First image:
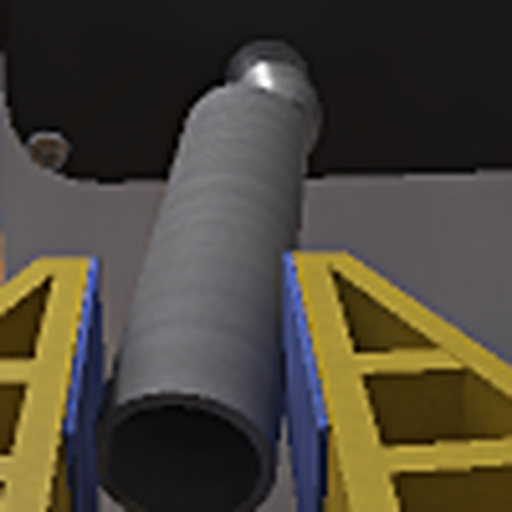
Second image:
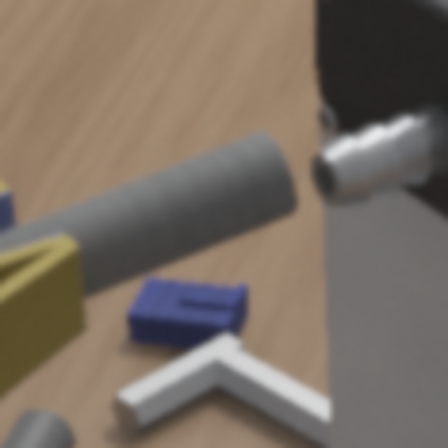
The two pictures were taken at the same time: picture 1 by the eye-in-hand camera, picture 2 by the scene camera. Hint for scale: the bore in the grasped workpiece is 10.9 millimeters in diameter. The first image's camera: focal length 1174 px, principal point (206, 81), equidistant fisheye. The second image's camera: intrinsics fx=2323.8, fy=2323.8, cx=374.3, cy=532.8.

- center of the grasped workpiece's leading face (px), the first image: (246, 139)
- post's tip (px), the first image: (279, 133)
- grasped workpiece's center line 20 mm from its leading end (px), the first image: (227, 239)
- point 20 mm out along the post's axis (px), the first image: (297, 202)
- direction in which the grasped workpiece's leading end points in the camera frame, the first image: [0.12, -0.41, 0.91]
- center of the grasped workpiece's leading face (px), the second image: (278, 172)
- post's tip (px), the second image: (325, 180)
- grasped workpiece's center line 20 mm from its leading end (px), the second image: (155, 222)
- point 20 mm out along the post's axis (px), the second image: (210, 222)
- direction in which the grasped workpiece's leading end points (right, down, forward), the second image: [0.88, -0.40, 0.27]
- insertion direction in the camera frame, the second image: [0.81, -0.37, 0.45]
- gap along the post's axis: 5.6 mm
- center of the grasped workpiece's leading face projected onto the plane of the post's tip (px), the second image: (309, 161)
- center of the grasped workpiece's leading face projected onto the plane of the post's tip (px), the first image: (243, 122)
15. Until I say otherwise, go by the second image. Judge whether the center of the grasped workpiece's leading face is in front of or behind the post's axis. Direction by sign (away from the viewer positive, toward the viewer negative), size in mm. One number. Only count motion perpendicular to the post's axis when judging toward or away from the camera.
2.5
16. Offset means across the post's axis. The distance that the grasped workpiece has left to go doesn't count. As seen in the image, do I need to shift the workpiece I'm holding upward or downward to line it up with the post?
downward
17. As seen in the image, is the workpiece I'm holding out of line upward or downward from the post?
upward
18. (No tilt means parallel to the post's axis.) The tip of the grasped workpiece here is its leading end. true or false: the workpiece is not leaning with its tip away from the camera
true
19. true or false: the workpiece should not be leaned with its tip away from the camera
false
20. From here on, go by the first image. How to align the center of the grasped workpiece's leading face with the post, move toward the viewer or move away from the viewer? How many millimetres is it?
2.1 mm away
